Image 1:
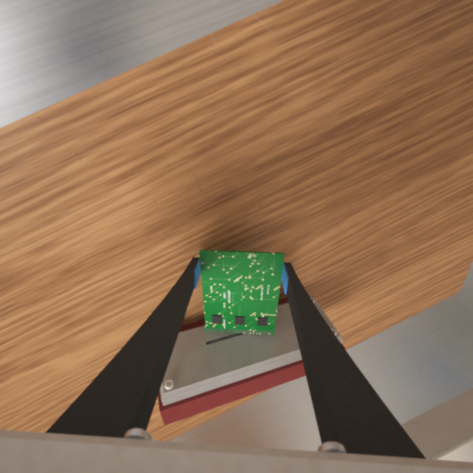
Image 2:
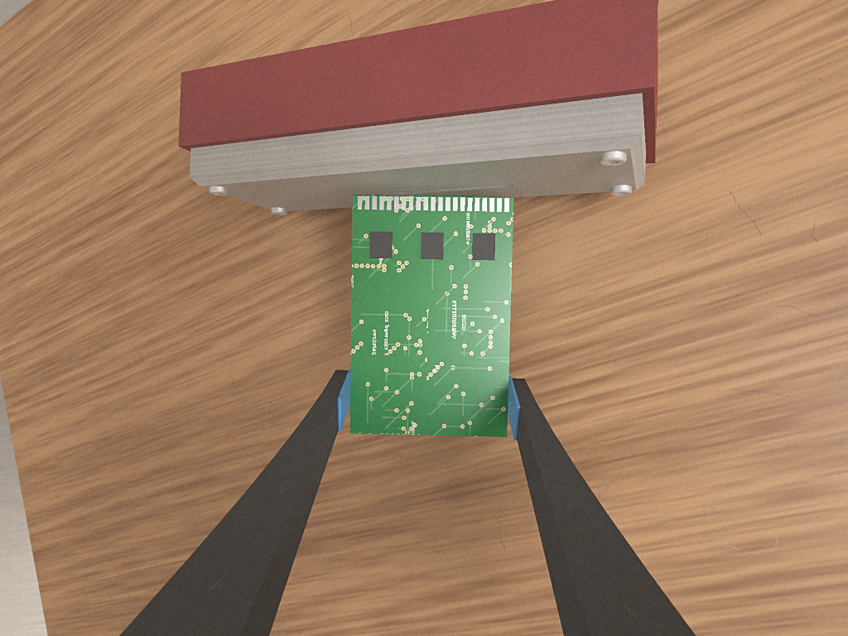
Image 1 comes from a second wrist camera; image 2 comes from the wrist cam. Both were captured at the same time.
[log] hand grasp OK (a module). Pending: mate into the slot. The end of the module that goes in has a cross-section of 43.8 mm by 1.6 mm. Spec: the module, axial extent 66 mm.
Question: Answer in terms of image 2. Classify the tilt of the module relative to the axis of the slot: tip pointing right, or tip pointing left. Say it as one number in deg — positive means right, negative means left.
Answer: -1
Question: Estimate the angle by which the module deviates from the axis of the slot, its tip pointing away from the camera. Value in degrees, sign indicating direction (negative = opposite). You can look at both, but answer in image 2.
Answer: -3
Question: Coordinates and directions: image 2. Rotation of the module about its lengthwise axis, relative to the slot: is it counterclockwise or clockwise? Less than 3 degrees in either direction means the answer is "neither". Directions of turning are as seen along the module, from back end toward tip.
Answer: Clockwise
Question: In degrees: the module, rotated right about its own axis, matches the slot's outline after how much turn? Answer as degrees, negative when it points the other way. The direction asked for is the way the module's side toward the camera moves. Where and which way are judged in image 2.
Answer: -22
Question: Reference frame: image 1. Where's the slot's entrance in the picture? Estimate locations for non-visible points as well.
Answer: (239, 333)
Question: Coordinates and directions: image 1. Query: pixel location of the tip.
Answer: (239, 332)
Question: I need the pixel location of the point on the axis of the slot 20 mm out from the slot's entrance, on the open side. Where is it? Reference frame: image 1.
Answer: (240, 314)
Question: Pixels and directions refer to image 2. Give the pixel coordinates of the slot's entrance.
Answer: (433, 190)
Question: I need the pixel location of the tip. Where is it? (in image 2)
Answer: (432, 196)
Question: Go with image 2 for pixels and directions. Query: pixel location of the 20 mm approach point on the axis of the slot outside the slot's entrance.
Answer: (431, 264)
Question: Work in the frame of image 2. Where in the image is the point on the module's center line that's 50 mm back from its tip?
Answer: (429, 377)
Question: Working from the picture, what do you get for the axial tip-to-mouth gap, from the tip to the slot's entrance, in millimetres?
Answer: 1.5 mm
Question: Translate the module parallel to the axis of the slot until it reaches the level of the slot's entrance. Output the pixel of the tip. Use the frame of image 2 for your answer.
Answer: (433, 190)
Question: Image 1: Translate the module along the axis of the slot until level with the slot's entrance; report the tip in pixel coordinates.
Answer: (239, 333)
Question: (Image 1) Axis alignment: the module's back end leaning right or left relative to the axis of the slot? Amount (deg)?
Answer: Left, 1 degree
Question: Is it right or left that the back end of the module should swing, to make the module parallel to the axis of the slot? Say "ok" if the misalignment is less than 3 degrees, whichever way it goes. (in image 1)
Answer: ok
